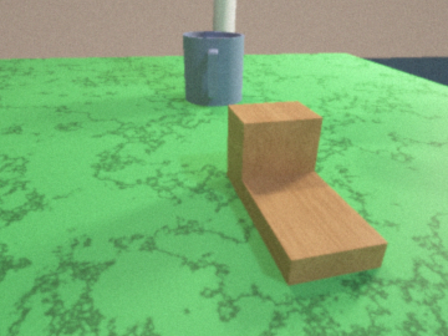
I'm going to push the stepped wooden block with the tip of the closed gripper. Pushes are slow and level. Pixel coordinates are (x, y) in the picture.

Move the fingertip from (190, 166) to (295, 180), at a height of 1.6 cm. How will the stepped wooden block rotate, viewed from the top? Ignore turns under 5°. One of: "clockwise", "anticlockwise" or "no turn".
clockwise
